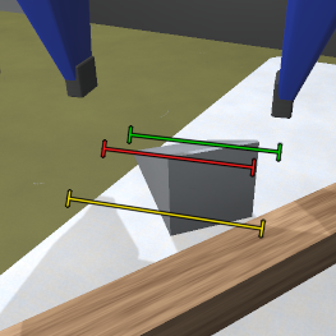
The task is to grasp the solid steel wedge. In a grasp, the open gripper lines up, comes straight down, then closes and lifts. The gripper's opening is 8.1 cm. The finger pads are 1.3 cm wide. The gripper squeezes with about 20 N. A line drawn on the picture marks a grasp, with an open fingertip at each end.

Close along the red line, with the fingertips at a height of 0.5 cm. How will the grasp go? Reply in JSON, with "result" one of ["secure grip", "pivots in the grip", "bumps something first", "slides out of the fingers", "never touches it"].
{"result": "slides out of the fingers"}
